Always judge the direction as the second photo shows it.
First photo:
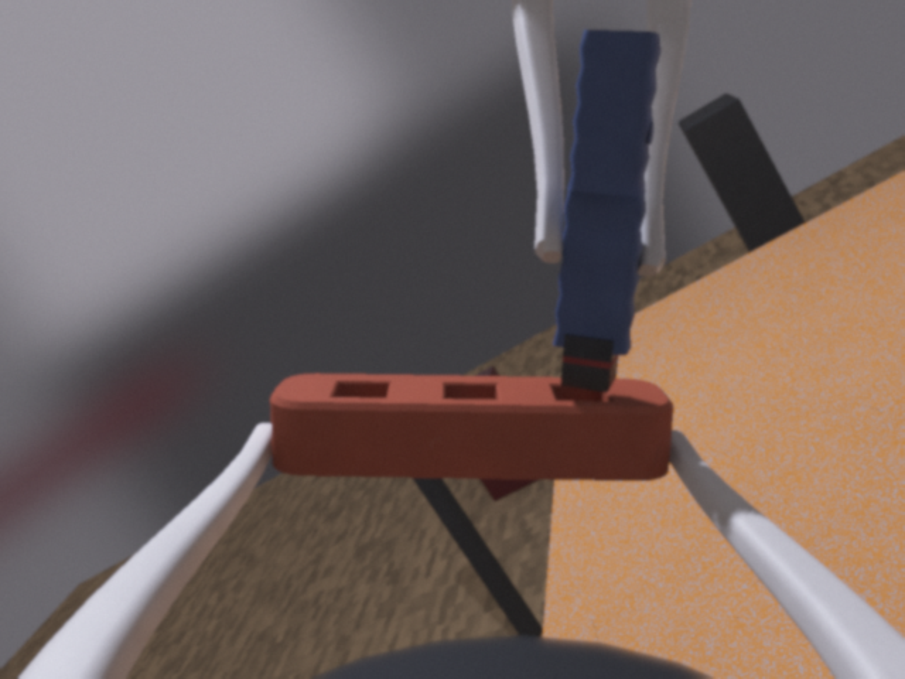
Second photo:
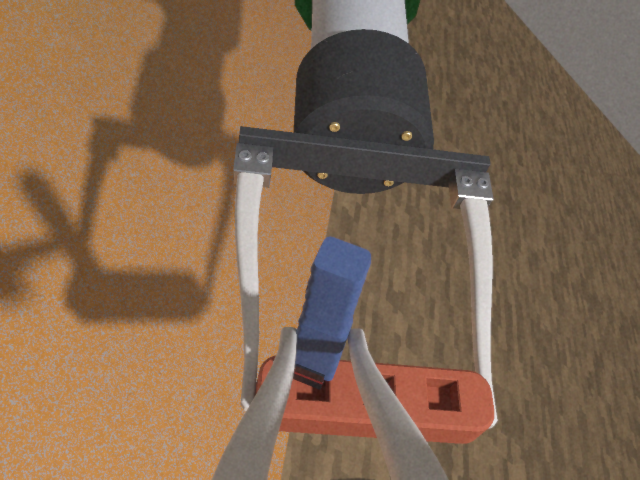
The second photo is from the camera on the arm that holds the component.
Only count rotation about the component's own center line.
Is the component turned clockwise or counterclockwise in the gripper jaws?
Clockwise
